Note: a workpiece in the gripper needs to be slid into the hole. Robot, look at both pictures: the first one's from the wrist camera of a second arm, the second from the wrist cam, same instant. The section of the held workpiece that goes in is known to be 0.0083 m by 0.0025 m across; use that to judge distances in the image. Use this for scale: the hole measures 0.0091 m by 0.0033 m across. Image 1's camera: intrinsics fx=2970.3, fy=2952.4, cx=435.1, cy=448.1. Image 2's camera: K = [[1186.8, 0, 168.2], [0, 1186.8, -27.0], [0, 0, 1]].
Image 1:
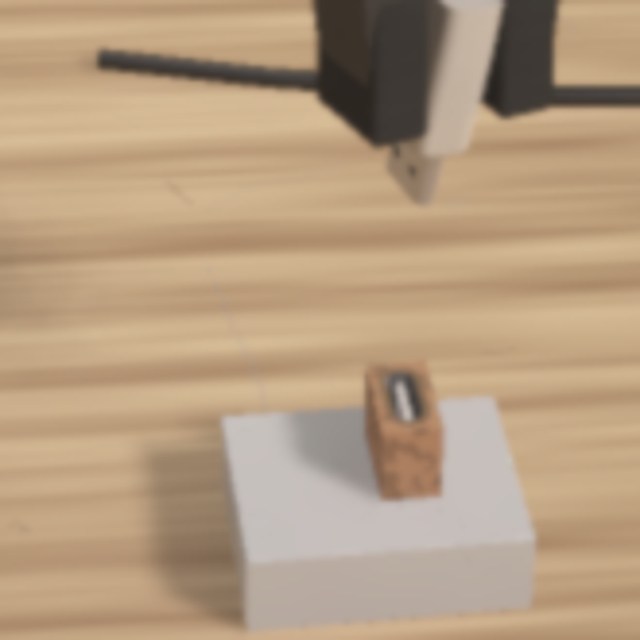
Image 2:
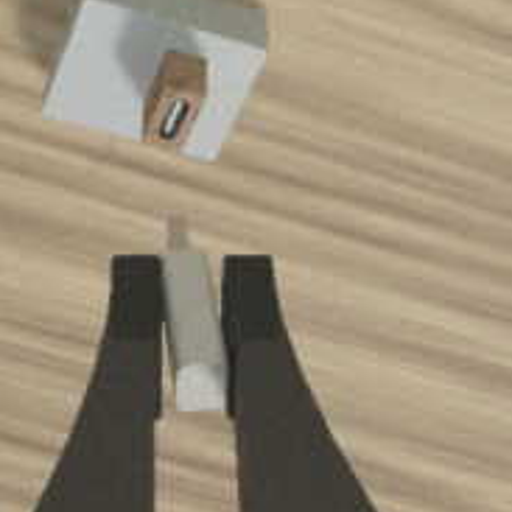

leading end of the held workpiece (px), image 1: [408, 186]
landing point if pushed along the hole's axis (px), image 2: [178, 111]

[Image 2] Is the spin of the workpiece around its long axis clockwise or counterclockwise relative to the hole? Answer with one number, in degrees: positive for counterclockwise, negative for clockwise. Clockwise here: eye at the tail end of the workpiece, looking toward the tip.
19

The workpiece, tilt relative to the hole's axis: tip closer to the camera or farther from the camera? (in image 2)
closer
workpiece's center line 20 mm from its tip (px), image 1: [447, 23]
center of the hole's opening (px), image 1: [404, 396]
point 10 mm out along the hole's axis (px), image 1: [406, 322]

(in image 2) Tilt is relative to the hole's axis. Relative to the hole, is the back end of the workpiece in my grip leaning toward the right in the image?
Yes

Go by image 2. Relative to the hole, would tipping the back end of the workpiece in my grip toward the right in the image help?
No
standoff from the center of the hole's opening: 0.0264 m
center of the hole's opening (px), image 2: [173, 119]
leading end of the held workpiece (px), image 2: [175, 232]

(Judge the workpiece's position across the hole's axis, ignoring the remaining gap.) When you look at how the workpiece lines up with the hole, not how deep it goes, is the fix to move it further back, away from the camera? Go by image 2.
Yes

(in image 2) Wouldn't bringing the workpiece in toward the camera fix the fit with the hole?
No
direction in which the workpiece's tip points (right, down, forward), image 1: [-0.20, 0.77, 0.60]
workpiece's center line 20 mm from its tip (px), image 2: [196, 354]
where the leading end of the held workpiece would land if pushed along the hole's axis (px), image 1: [403, 385]
